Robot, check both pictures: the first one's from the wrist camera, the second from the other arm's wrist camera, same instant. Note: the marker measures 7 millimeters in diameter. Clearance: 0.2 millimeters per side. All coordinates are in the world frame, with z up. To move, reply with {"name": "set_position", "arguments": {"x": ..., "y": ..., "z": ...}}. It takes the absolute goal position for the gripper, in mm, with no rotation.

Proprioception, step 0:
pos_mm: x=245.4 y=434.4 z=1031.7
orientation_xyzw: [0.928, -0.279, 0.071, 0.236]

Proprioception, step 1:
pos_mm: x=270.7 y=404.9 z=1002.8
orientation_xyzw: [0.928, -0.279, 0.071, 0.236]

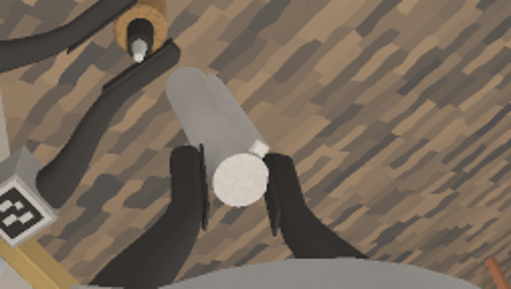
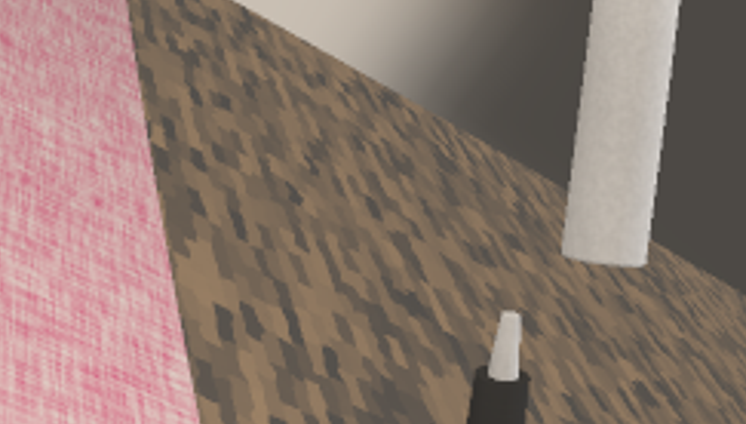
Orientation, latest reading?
[0.928, -0.279, 0.071, 0.236]
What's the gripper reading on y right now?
404.9 mm
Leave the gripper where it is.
{"name": "set_position", "arguments": {"x": 270.7, "y": 404.9, "z": 1002.8}}
